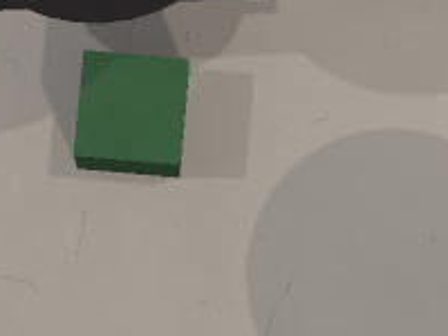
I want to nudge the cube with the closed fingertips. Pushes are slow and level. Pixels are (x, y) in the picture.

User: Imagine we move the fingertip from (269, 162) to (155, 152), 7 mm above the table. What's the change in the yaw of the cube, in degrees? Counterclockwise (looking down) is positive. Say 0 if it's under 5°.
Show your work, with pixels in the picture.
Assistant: In the picture, it goes mostly left.
The center of mass is at (132, 115).
The push's line passes below the center of mass.
Pushing left, below the center of mass, turns it clockwise.
Answer: -17
